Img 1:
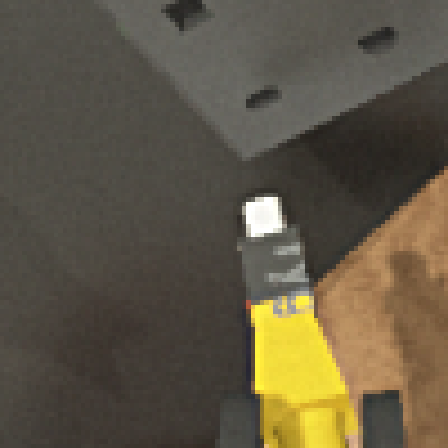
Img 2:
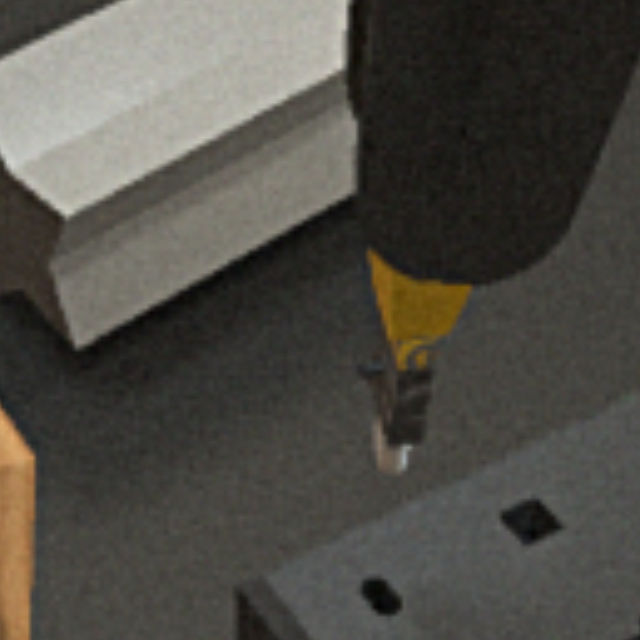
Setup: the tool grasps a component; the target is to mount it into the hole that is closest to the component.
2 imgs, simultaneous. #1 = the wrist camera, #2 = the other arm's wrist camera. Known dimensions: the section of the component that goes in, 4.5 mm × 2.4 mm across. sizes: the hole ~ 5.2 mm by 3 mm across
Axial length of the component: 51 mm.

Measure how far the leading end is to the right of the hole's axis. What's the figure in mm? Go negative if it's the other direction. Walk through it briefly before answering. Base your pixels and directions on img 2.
Leading end at (388, 454), hole at (380, 596)
Gap along the axis ≈ 19.1 mm
Pushed straight in, it lands at (374, 587)
Its miss has a component of 6.9 px to the left
Scale that way ≈ 10.4 px/mm
Offset = 6.9 / 10.4 = 0.7 mm
Answer: -0.7
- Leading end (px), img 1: (262, 205)
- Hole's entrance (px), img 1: (263, 98)
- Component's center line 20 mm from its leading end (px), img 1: (288, 330)
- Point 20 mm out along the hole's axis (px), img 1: (271, 207)
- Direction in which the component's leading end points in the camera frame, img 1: [-0.17, -0.59, 0.79]
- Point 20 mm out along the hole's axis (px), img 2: (396, 456)
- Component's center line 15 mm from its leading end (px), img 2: (405, 345)
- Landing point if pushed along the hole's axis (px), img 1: (254, 101)
